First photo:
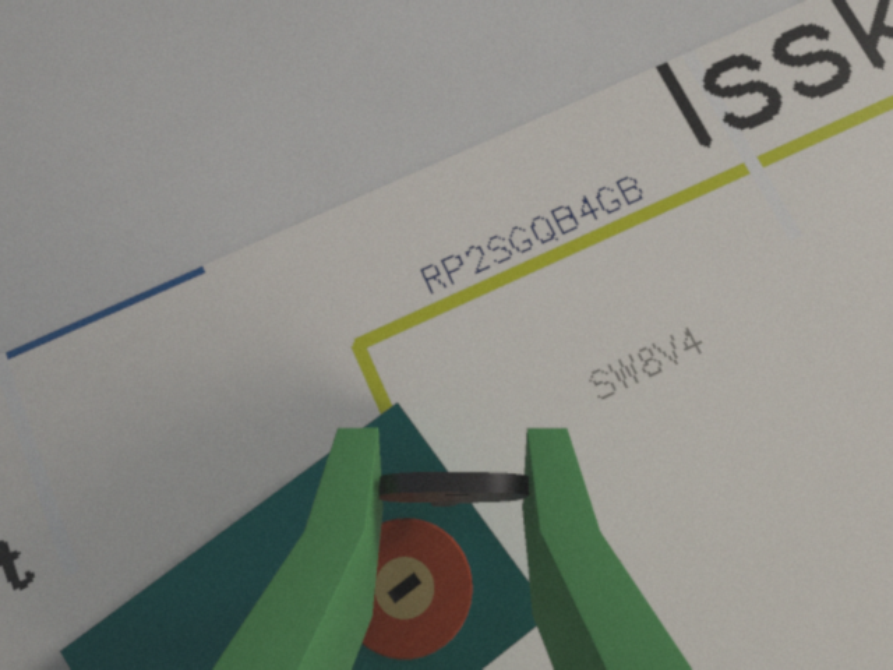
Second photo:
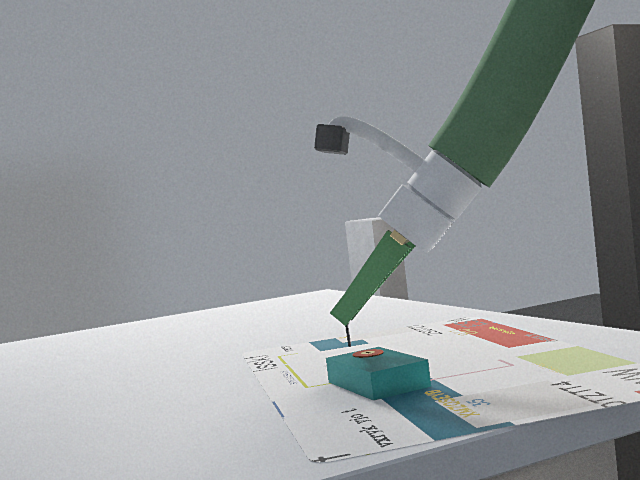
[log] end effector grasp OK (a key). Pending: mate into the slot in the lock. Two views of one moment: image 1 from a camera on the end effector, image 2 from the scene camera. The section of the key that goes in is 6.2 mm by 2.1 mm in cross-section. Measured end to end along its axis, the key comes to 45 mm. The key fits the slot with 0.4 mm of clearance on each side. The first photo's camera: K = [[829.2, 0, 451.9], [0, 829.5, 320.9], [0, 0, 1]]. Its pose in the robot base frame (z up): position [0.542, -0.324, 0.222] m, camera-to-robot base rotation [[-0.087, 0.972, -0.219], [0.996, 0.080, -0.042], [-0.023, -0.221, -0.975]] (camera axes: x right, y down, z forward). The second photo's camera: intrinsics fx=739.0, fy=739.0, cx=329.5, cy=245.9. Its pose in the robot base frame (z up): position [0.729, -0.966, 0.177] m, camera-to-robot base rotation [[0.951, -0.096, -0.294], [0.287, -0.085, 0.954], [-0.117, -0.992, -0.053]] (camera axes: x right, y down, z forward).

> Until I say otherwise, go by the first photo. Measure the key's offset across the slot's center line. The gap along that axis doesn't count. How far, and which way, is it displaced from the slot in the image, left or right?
7.0 mm right
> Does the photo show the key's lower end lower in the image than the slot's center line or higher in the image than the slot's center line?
Higher
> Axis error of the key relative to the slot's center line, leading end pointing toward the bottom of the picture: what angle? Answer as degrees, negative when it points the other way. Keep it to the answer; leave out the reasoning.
3
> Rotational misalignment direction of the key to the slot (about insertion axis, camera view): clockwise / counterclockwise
clockwise
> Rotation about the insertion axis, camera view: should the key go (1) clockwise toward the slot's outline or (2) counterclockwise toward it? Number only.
2
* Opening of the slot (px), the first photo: (404,587)
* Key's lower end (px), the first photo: (437,501)
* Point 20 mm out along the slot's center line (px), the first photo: (395,597)
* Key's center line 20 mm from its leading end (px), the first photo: (446,494)
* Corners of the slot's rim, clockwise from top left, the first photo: (386,592), (414,571), (422,583), (394,604)
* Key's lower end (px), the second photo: (349,347)
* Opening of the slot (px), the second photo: (367,352)
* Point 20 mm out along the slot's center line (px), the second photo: (365,330)
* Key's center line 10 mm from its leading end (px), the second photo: (348,336)
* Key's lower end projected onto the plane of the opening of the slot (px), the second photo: (350,352)
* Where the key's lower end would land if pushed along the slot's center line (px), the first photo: (438,501)
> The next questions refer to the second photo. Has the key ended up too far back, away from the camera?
Yes
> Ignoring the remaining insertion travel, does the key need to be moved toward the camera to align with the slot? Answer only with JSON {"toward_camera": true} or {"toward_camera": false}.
{"toward_camera": true}
